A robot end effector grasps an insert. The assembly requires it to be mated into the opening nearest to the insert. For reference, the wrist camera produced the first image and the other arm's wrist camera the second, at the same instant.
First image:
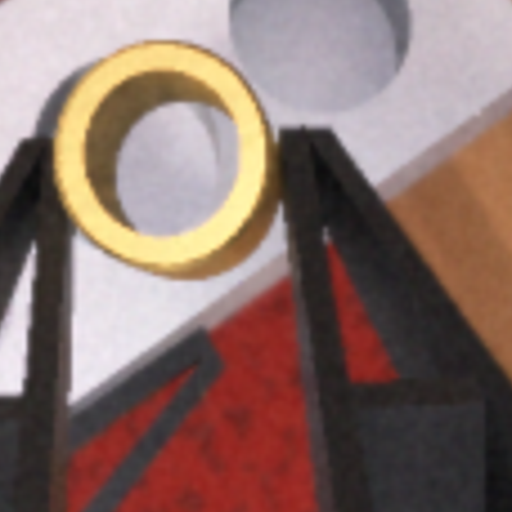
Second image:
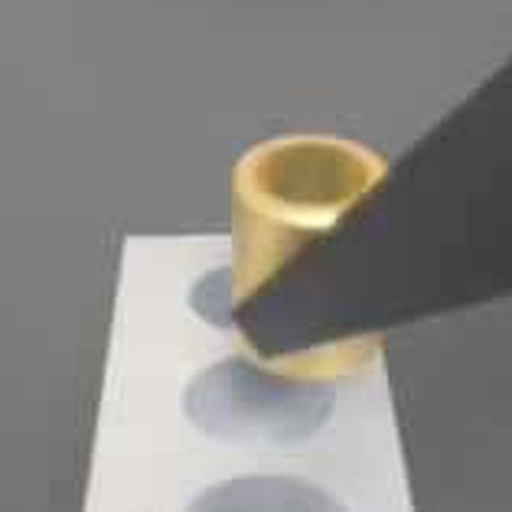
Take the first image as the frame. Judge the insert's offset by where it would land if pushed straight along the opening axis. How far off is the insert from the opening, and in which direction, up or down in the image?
2.8 mm down

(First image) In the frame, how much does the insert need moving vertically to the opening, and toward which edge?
2.8 mm, toward the top edge

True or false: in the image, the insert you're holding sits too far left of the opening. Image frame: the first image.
False

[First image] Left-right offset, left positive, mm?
-4.7 mm

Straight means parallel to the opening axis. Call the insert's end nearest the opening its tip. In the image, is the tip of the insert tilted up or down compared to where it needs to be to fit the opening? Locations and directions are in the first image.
up

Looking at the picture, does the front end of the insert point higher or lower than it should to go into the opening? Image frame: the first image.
higher

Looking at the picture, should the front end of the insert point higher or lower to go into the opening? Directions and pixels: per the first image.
lower

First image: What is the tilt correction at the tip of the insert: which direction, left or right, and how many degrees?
Left, 5°
